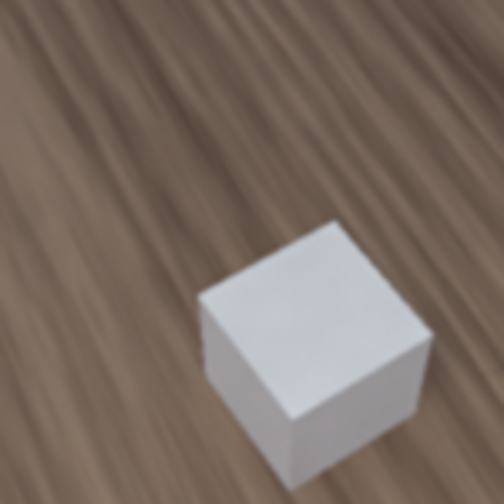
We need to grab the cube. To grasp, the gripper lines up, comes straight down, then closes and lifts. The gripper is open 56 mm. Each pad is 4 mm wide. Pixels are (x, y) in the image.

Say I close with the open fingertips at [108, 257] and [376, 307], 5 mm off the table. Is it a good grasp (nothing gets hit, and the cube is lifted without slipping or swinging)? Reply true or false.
false
